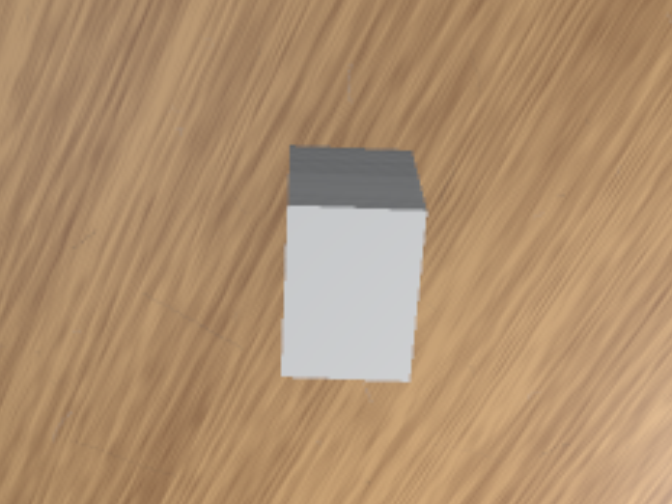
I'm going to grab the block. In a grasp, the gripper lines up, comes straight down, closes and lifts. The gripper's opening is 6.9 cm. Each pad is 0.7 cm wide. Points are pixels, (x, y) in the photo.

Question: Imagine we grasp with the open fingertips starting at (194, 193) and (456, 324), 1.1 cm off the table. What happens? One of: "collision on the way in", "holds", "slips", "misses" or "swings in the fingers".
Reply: holds
